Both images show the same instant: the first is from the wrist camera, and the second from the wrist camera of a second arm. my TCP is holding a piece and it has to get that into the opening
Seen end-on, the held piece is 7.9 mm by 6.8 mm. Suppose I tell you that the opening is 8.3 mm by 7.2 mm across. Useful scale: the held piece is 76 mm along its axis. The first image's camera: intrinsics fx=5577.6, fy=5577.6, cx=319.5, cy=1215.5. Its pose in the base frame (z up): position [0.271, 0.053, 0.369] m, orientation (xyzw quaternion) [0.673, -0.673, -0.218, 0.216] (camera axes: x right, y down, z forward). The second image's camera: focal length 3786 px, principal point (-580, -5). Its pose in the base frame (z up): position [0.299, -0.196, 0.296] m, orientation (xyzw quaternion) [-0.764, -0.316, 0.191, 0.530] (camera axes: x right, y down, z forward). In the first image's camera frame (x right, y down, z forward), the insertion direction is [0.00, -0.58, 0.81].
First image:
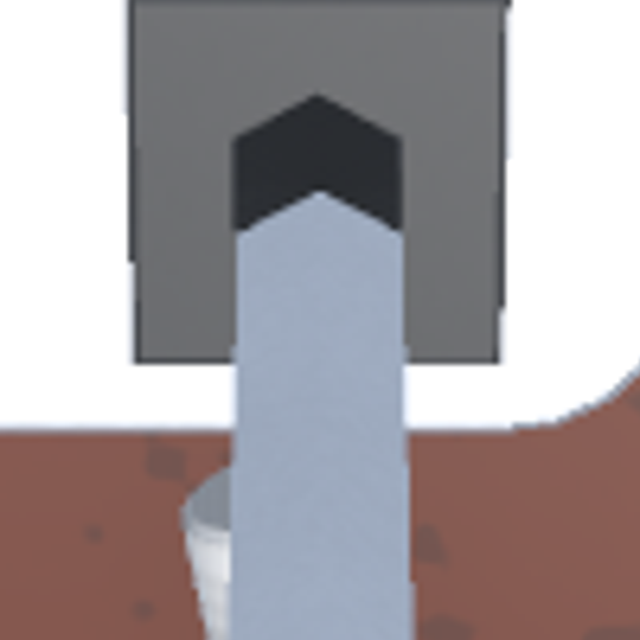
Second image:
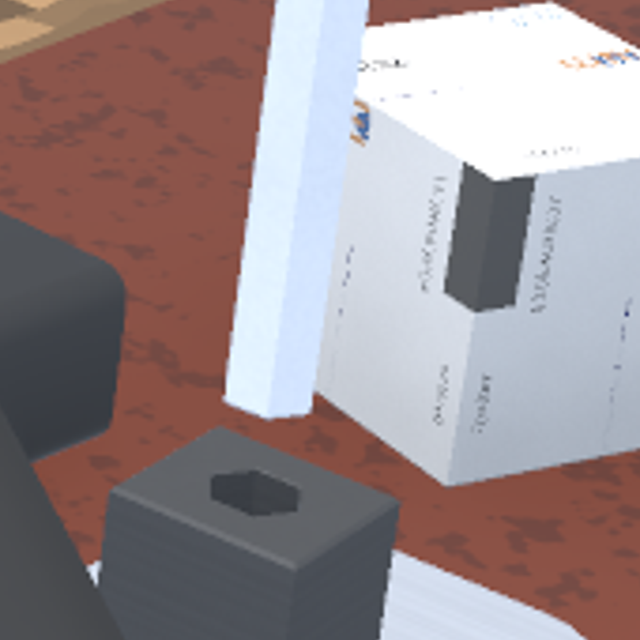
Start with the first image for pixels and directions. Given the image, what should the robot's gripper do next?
It's lined up and straight, so push it straight in.
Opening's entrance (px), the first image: (317, 185)
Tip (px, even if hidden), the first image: (320, 272)
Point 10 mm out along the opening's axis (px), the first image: (316, 289)
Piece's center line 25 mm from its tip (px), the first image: (320, 564)
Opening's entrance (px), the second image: (255, 491)
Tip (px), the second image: (267, 400)
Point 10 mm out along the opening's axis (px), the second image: (270, 382)
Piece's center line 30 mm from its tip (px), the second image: (314, 58)
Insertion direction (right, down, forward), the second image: [-0.04, 0.93, 0.37]
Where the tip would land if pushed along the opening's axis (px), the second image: (254, 492)
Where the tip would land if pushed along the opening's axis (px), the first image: (320, 185)
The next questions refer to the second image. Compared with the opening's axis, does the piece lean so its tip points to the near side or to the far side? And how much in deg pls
0°
